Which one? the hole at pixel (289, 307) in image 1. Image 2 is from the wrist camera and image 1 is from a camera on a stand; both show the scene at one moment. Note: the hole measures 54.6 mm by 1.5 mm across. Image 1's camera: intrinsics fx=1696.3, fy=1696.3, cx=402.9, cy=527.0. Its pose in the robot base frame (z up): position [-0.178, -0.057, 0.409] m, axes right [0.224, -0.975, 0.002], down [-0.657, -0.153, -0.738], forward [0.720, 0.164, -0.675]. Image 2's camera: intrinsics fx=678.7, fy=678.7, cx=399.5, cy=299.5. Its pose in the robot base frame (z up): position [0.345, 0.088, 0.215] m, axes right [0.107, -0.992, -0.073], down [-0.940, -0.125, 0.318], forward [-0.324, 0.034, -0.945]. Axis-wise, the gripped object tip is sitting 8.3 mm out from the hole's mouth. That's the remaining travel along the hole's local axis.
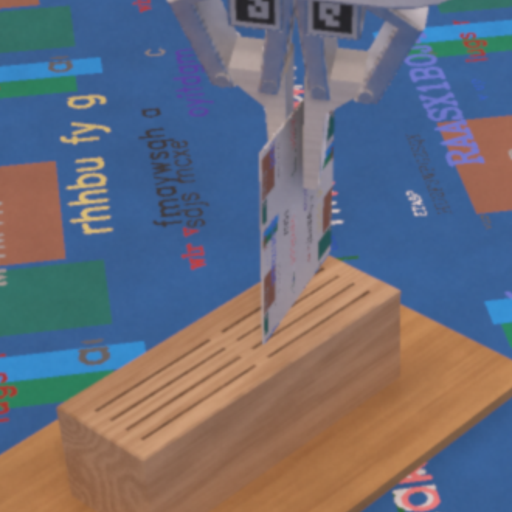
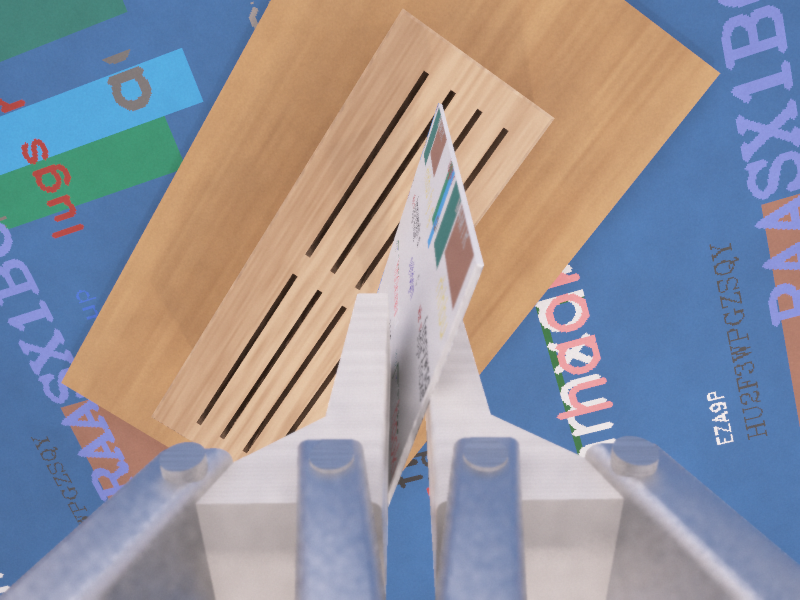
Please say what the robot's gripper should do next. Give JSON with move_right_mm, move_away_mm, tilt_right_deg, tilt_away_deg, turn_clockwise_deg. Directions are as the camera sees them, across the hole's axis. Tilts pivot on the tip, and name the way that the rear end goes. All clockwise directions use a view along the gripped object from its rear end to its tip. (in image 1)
{"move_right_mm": -3.1, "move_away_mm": 5.8, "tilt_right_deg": -2, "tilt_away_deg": 10, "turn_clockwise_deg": 17}
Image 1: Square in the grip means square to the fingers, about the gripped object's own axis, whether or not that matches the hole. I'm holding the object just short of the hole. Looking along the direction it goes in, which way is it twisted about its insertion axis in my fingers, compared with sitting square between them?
Clockwise
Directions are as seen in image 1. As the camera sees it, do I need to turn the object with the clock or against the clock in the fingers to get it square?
against
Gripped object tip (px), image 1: [297, 297]
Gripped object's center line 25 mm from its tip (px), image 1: [297, 245]
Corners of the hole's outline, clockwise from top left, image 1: [236, 338], [336, 275], [339, 277], [240, 340]
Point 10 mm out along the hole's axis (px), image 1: [288, 284]
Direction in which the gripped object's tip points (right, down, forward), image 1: [-0.05, 0.62, 0.79]
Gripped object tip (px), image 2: [404, 213]
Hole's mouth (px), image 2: [389, 186]
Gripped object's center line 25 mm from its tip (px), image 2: [405, 255]
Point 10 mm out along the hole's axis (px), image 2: [386, 193]
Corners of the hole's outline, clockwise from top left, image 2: [448, 92], [454, 96], [336, 271], [331, 268]
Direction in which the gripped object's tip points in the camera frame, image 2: [0.00, -0.46, 0.89]
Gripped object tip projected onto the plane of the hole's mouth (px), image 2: [406, 206]
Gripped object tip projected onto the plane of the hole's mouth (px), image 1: [298, 316]
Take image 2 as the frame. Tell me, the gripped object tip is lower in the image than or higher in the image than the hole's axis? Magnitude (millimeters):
5 mm lower
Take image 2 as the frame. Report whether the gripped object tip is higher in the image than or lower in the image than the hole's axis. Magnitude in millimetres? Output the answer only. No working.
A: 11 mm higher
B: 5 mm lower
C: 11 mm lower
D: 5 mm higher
B
